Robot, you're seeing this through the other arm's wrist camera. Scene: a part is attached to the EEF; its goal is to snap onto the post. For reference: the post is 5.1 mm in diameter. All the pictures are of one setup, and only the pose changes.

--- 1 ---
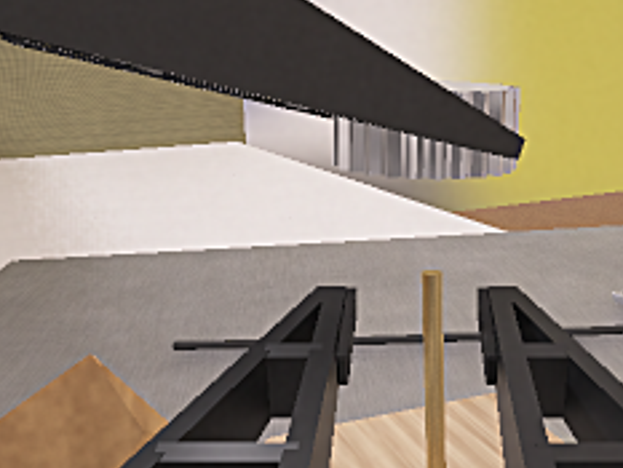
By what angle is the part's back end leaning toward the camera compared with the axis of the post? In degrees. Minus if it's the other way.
1

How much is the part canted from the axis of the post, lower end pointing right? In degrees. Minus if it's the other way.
-3

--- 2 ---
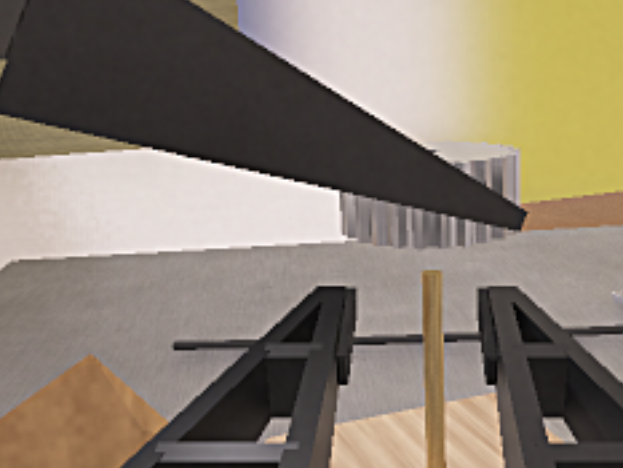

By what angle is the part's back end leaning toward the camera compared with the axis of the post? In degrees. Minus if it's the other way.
0

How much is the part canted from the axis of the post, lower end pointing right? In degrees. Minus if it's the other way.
0

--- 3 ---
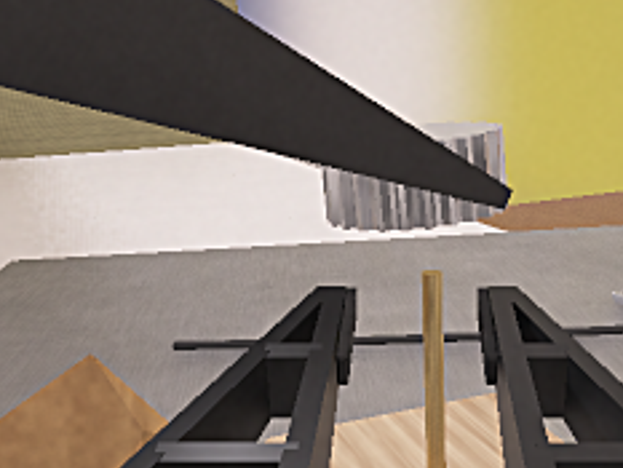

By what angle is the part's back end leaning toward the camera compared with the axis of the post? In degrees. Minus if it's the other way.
0

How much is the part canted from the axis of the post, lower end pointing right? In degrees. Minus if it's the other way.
4
